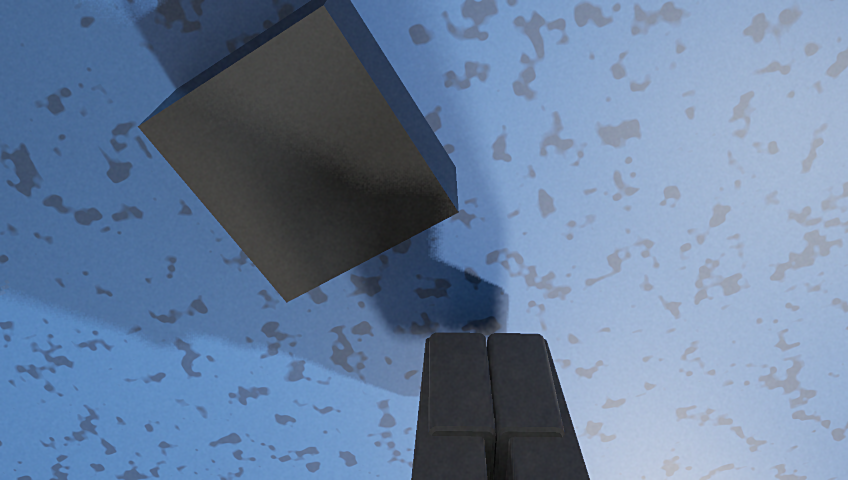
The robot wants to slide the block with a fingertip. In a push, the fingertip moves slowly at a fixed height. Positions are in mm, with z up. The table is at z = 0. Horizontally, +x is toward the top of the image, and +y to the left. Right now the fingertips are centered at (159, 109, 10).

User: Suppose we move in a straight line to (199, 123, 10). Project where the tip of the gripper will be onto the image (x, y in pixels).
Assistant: (402, 191)

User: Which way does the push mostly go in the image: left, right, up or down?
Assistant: up

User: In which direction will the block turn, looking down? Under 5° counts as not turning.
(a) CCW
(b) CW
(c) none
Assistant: a

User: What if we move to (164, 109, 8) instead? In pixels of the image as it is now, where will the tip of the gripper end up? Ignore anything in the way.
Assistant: (484, 363)

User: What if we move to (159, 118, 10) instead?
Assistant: (435, 389)
